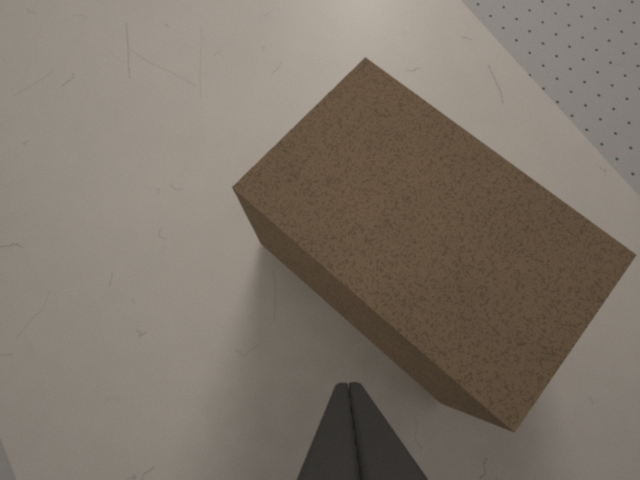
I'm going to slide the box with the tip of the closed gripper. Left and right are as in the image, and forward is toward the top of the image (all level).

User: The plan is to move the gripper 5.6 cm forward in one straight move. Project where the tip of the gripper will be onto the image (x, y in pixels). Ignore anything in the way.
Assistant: (345, 226)

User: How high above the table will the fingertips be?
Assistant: 6.5 cm

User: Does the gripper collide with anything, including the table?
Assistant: Yes.

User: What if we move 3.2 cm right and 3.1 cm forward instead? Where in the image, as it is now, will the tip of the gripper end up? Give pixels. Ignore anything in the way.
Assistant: (435, 293)
